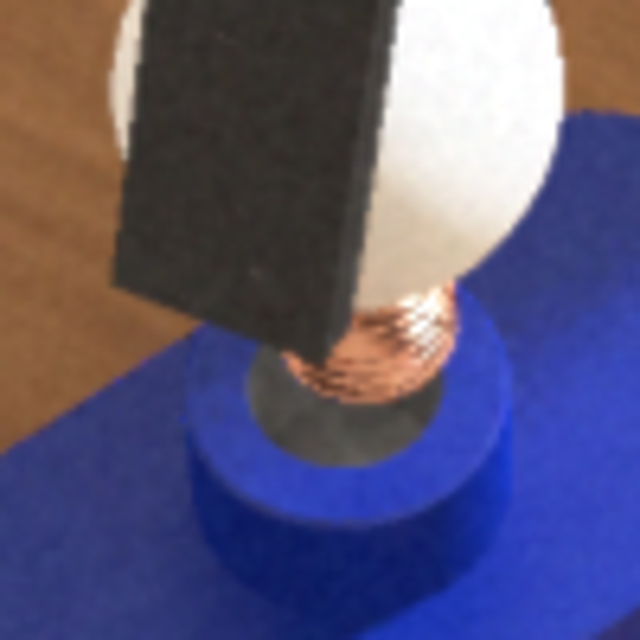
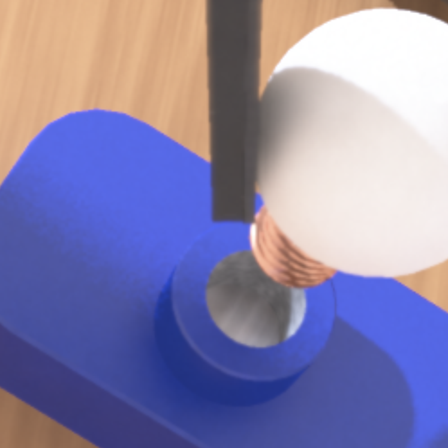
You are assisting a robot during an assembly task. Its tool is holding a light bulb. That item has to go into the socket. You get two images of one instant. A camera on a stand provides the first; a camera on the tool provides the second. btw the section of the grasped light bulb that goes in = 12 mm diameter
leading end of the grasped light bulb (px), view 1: [367, 328]
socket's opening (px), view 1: [345, 383]
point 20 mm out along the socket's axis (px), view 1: [333, 211]
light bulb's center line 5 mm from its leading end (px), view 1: [362, 287]
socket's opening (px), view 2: [256, 298]
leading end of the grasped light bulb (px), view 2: [295, 244]
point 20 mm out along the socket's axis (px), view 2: [301, 235]
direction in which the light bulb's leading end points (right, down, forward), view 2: [-0.28, 0.24, 0.93]
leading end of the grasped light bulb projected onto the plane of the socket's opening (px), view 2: [270, 277]
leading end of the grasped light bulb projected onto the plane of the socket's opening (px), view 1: [373, 421]

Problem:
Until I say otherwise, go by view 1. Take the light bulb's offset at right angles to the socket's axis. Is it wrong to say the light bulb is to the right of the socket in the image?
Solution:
No

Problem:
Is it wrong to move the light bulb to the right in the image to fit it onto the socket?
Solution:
Yes

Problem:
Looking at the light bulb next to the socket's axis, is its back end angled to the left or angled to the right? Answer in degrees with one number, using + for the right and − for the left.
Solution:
-1.8

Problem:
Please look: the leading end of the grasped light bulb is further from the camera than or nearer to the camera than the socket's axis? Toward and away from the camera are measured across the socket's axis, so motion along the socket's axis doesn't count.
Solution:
nearer

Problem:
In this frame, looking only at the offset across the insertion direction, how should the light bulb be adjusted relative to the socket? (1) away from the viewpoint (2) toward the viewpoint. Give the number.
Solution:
1

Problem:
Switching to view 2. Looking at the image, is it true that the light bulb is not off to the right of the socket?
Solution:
No

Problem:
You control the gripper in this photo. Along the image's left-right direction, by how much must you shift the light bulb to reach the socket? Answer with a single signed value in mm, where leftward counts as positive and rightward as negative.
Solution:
+1.9 mm
